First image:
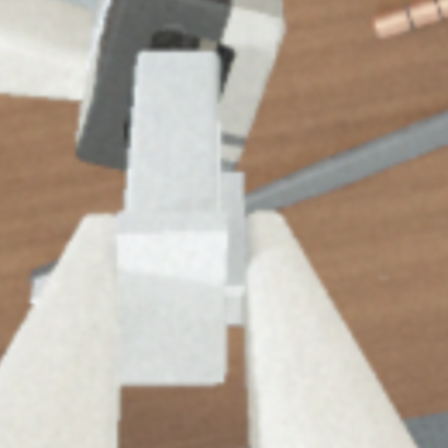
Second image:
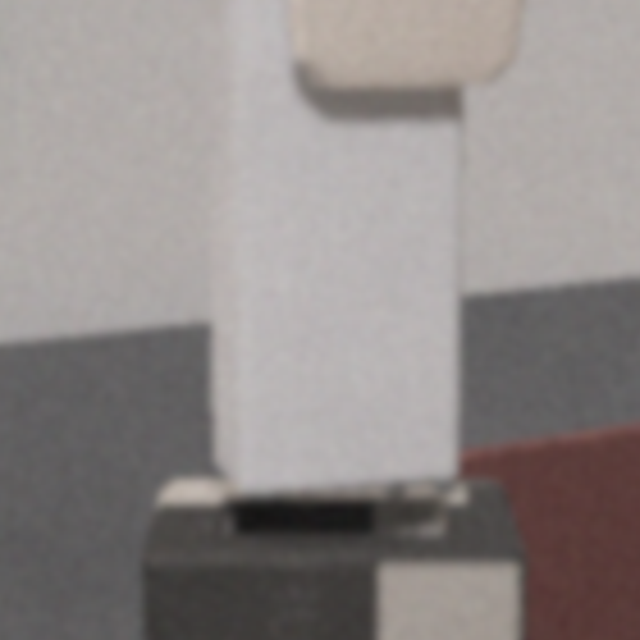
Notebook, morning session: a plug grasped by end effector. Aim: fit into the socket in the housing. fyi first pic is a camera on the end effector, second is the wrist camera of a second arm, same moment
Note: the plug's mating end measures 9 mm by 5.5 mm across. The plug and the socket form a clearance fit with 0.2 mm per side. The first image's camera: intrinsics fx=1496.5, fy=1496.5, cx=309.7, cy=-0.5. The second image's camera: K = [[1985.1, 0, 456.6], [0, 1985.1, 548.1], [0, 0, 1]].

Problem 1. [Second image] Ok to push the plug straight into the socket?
No. Roll the plug 16° clockwise, as seen from its rear end. Then slide it straight in.

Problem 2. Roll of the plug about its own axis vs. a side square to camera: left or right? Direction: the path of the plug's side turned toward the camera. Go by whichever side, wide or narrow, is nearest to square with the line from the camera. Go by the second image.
right
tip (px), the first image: (178, 106)
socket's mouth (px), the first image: (178, 94)
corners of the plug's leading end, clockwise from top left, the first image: (137, 49), (218, 49), (217, 161), (139, 161)
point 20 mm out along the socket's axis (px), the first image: (175, 266)
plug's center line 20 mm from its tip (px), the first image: (172, 283)
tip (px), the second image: (335, 474)
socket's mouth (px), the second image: (334, 514)
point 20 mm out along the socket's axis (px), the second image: (334, 11)
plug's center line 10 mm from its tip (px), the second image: (334, 229)
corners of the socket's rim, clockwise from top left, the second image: (223, 494), (445, 495), (453, 534), (215, 534)
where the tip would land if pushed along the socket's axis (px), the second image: (335, 514)
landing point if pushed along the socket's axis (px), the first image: (178, 94)

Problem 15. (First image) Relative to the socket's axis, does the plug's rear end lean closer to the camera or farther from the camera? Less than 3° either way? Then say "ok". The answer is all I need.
ok

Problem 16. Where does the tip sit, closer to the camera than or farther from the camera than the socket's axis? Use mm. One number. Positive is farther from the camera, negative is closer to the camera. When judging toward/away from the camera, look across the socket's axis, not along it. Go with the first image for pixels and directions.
0.0
